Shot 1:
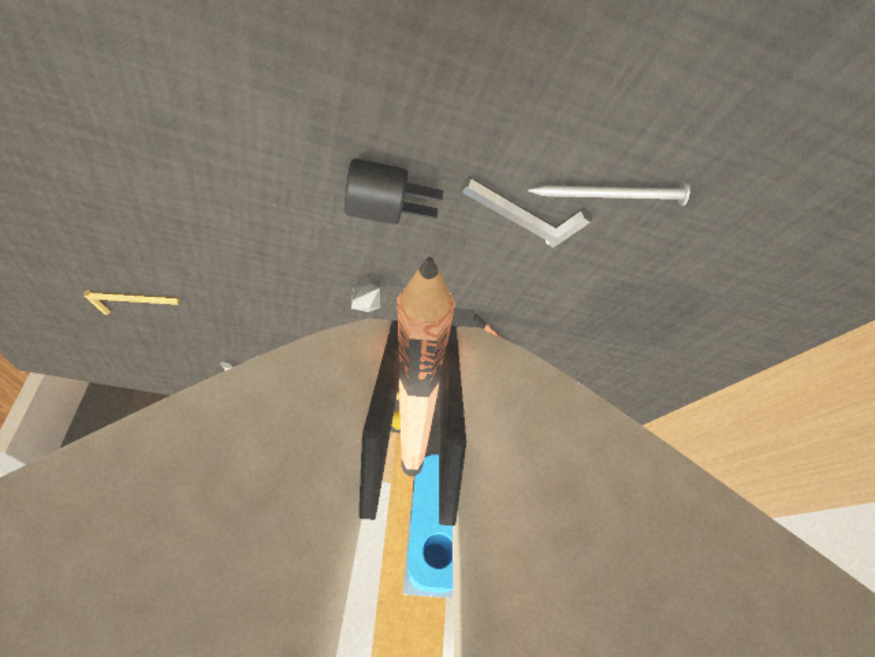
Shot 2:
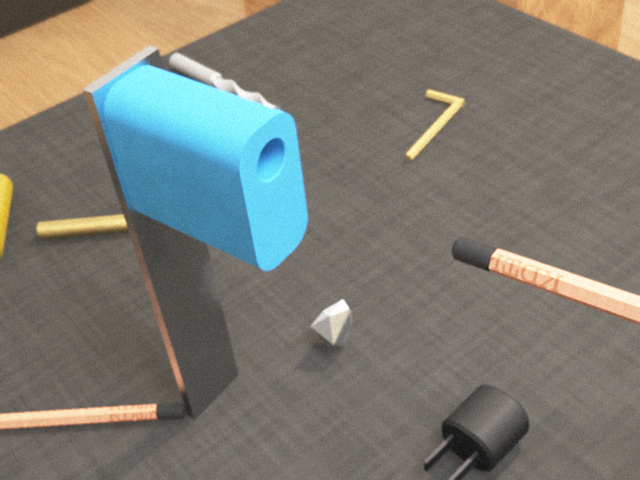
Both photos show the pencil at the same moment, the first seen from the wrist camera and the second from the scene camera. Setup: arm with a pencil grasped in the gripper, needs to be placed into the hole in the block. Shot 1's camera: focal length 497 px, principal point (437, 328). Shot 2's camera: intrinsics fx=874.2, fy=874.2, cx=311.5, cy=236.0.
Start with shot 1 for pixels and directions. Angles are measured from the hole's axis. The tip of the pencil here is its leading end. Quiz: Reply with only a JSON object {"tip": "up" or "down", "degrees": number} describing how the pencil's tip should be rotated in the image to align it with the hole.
{"tip": "down", "degrees": 5}

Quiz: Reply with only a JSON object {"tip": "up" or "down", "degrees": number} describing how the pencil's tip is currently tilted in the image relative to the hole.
{"tip": "up", "degrees": 5}

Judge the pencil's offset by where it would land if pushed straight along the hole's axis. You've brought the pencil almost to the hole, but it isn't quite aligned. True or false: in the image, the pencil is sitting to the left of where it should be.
True

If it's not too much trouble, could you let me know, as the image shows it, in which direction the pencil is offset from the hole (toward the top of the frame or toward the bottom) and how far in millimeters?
Toward the top of the frame, 22 mm

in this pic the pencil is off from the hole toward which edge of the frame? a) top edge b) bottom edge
a

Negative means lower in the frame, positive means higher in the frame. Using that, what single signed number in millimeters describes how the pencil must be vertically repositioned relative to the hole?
-22 mm
